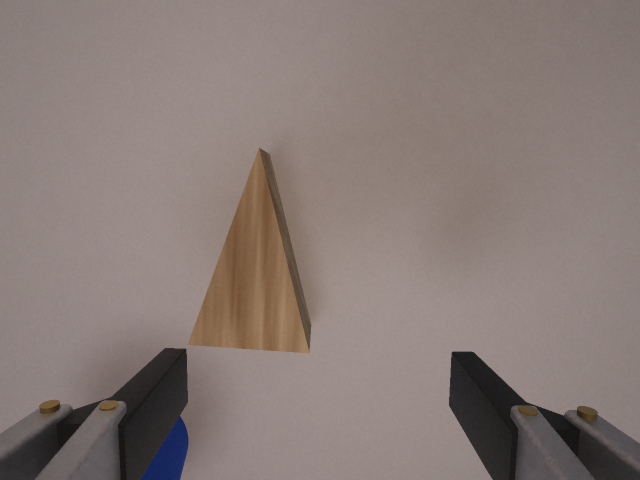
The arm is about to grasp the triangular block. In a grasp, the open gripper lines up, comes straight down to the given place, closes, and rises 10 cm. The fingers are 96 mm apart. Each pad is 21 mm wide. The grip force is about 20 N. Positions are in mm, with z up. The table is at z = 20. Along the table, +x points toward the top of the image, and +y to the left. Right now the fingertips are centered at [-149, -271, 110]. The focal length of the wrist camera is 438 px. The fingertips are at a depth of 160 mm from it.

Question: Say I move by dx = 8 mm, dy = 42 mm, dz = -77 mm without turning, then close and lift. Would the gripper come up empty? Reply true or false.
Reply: false

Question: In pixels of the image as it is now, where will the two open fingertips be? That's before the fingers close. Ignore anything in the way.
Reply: [151, 299] and [329, 302]

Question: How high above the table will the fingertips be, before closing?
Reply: 13 mm
